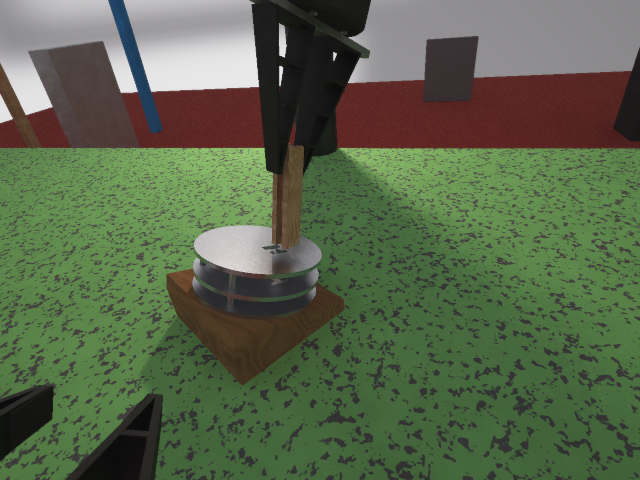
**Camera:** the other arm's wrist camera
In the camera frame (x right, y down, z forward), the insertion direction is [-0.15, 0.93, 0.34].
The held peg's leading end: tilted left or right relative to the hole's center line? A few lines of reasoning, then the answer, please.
Leading end at (285, 244)
50 mm back along its center line: (287, 184)
If it were straight, that would be at (293, 183)
The difference has a component of 5.5 px left
At about 1.32 px/mm, that's 5.5 / 1.32 = 4.2 mm
Its rear end leans asin(4.2 / 50) = 5° that way, so its leading end points right
Answer: Right
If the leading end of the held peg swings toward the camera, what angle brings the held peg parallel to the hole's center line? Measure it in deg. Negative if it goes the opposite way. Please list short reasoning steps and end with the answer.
If it were straight, the held peg would be seen about 69° from end-on
It's seen about 65° from end-on
Its rear end leans 69 - 65 = 4° toward the camera, so its leading end points away from the camera
Answer: +4
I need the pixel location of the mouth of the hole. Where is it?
(275, 249)
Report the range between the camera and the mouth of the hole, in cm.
31.6 cm
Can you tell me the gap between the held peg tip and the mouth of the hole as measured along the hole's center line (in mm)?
8.1
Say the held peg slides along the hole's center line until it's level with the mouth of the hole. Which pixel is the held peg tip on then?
(284, 253)
